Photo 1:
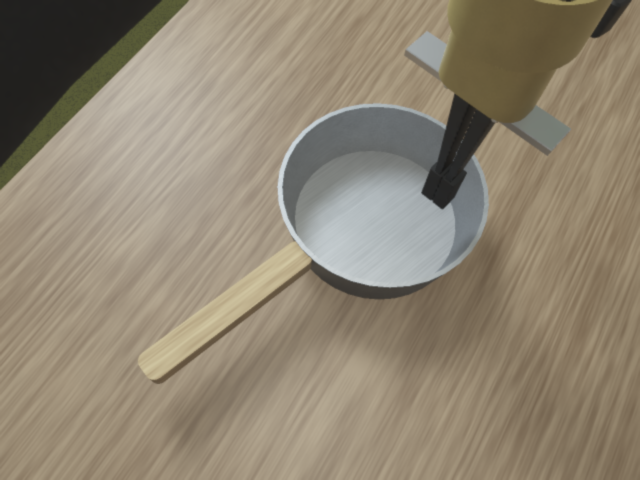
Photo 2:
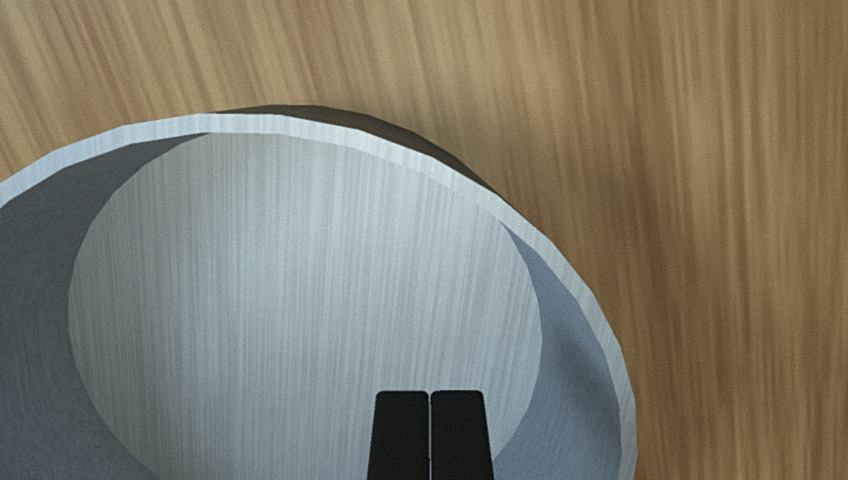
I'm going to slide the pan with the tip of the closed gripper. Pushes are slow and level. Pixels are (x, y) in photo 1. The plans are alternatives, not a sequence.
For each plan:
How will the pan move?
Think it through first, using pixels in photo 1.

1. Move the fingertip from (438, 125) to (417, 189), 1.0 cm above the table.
Center of mass: (370, 215)
Looking along the push, its line passes 3.1 cm left of the center of mass.
Pushing on the left turns it clockwise.
Answer: It slides, and turns clockwise by about 10° (seen from above).

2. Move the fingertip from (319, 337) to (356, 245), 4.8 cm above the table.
Center of mass: (370, 215)
Looking along the push, its line passes 0.1 cm right of the center of mass.
That leaves almost no lever to turn it.
Answer: It slides along with almost no turn.

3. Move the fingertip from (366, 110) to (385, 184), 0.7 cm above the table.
Center of mass: (370, 215)
Looking along the push, its line passes 2.3 cm left of the center of mass.
Pushing on the left turns it clockwise.
Answer: It slides, and turns clockwise by about 10° (seen from above).

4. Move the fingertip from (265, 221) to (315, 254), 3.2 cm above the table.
Center of mass: (370, 215)
Looking along the push, its line passes 6.1 cm right of the center of mass.
Pushing on the right turns it counterclockwise.
Answer: It slides, and turns counterclockwise by about 25° (seen from above).

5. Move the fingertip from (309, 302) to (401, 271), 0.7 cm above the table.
Center of mass: (370, 215)
Looking along the push, its line passes 5.2 cm right of the center of mass.
Pushing on the right turns it counterclockwise.
Answer: It slides, and turns counterclockwise by about 30° (seen from above).

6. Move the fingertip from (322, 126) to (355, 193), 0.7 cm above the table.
Center of mass: (370, 215)
Looking along the push, its line passes 0.1 cm left of the center of mass.
That leaves almost no lever to turn it.
Answer: It slides along with almost no turn.
